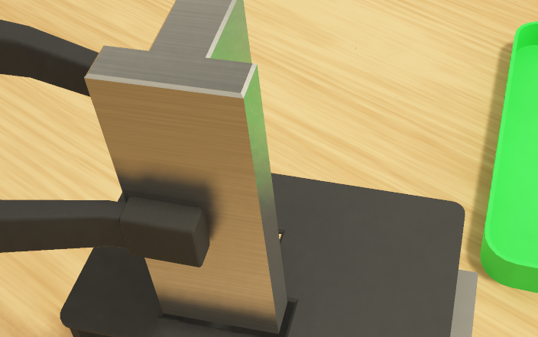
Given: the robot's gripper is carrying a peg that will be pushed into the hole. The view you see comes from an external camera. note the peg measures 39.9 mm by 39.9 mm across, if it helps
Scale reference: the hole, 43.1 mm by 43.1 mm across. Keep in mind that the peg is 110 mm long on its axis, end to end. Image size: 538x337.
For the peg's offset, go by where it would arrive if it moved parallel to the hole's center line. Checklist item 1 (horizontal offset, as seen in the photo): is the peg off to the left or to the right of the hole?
Left
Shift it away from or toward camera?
Away
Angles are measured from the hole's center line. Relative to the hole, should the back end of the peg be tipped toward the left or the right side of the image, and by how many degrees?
Toward the right side, 2 degrees
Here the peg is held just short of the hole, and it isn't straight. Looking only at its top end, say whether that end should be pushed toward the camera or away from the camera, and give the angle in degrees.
Away from the camera, 2°
